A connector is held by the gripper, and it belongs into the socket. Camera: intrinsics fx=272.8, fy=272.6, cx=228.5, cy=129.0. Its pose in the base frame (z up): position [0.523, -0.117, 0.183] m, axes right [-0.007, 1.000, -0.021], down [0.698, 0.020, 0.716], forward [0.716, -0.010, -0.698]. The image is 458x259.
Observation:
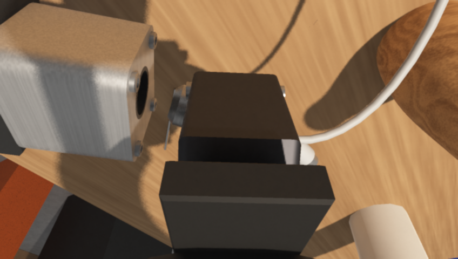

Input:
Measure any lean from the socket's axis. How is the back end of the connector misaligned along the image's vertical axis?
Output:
Tilted down

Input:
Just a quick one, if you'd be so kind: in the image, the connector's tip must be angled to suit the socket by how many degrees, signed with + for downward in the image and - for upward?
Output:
+8°
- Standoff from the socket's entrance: 10.3 mm

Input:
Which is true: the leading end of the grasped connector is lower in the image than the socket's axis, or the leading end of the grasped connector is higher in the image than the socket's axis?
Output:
Lower

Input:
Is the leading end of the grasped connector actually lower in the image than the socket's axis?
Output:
Yes

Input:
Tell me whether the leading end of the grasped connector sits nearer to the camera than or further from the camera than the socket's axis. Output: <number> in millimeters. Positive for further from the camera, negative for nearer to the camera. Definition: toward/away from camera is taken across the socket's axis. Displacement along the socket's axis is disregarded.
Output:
3.8

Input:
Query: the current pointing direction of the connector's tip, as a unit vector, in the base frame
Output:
[-0.35, -0.94, -0.03]
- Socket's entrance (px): [142, 93]

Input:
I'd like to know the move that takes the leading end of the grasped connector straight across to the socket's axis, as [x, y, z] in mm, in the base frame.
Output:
[-3.8, 0.7, 1.6]
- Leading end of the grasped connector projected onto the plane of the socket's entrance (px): [143, 98]

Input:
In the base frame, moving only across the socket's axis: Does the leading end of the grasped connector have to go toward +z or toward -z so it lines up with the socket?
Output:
+z

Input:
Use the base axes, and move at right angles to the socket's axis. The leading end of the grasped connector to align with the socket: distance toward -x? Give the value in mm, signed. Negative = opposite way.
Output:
3.8

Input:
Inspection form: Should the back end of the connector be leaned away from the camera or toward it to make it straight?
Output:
The back end should be leaned 5° toward the camera.
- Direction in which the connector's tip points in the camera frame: [-0.93, -0.28, -0.22]

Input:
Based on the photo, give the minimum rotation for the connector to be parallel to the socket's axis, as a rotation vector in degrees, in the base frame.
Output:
[-1, 0, 10]
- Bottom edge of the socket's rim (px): [139, 115]
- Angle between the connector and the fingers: 87 degrees
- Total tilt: 10 degrees
